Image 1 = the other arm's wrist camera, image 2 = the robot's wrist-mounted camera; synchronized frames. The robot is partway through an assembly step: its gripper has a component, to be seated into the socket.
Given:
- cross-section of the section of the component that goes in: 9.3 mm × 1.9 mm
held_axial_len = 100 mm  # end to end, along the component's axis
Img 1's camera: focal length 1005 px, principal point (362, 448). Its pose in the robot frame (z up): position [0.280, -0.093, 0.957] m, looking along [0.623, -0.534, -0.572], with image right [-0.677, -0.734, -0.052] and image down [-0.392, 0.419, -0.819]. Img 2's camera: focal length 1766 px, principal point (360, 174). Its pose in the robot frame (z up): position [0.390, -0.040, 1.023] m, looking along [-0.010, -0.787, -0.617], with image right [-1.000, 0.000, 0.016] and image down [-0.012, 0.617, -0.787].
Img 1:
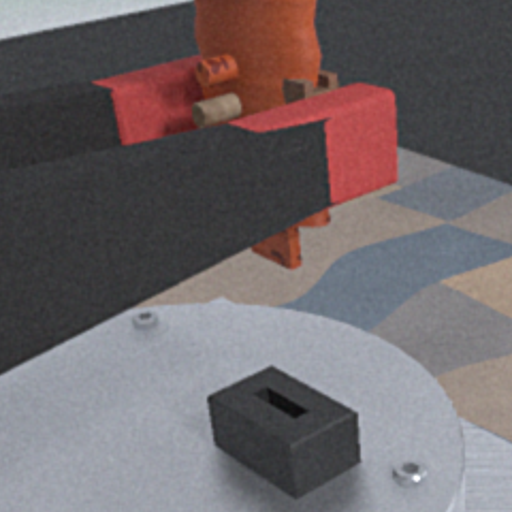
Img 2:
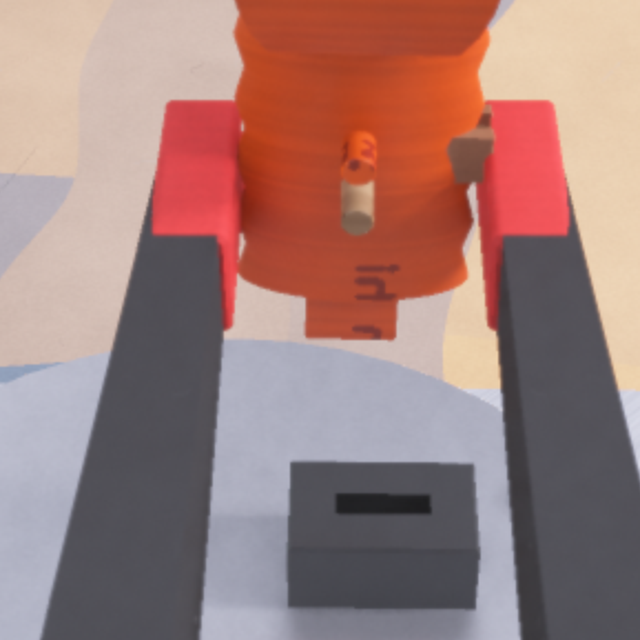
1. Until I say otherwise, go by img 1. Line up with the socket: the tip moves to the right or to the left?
Left
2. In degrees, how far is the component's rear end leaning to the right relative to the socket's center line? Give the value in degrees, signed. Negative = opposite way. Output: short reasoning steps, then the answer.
Tip at (276, 259)
30 mm back along its center line: (254, 39)
If it were straight, that would be at (252, 38)
The difference has a component of 2.4 px to the right
At about 7.97 px/mm, that's 2.4 / 7.97 = 0.3 mm
Its rear end leans asin(0.3 / 30) = 1° that way, so its tip points to the left
So: +1
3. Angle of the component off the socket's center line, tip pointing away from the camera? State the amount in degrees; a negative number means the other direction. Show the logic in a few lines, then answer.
If it were straight, the component would be seen about 66° from end-on
It's seen about 65° from end-on
Its rear end leans 66 - 65 = 1° nearer to the camera, so its tip points further from the camera
So: +1
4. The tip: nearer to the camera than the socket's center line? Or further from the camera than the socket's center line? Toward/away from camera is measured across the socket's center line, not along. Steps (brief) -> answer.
Img 1: tip at (276, 259), socket at (280, 402)
Img 2: tip at (350, 333), socket at (383, 504)
Let g be the gap along the axis, d the offset away from img 1's camera, and s the offset to the right in img 1
s ≈ 1.7 mm
In img 1 it looks 20.4 mm out along the axis: 0.85 g + 0.53 d = 20.4
In img 2 it looks -4.0 mm across the axis (right is positive): -0.83 d + 0.55 s = -4.0
Solving: g = 20.3 mm, d = 5.9 mm
So: Further
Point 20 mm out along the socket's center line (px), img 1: (266, 280)
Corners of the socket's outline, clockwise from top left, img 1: (251, 393), (266, 386), (310, 411), (295, 419)
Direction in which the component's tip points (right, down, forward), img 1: [0.04, 0.81, 0.58]
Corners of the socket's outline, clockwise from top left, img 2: (335, 493), (430, 494), (431, 514), (335, 513)
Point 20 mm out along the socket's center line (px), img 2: (387, 369)
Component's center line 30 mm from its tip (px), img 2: (359, 94)
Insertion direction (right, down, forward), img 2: [-0.02, 0.79, 0.62]
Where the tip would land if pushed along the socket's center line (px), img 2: (348, 469)
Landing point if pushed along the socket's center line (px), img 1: (289, 381)
